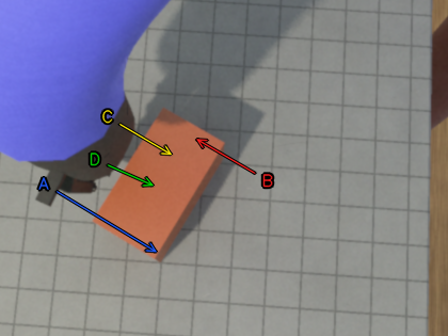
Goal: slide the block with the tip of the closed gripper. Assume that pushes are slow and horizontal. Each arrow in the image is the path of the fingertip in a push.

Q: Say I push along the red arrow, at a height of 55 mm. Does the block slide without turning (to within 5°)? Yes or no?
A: No
